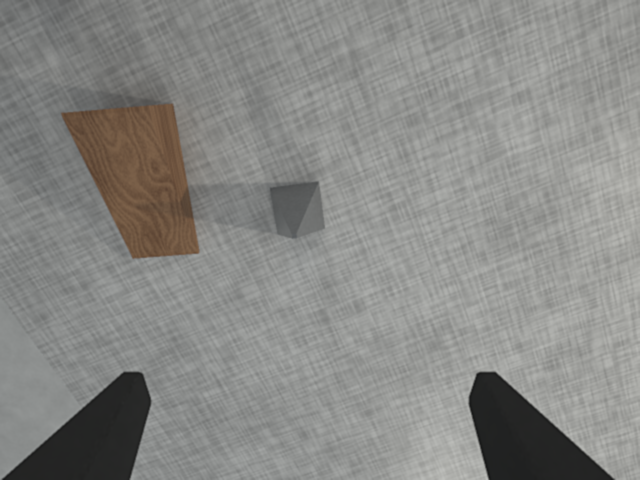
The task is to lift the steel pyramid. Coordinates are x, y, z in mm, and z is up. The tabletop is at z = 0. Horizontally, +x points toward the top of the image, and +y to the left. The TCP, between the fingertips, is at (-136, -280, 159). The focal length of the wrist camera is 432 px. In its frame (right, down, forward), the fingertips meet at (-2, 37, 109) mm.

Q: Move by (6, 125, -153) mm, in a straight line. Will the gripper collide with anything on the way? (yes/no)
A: yes

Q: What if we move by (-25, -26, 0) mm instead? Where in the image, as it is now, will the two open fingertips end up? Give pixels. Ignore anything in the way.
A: (256, 463) and (556, 461)

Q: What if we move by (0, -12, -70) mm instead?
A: (240, 274) and (442, 274)
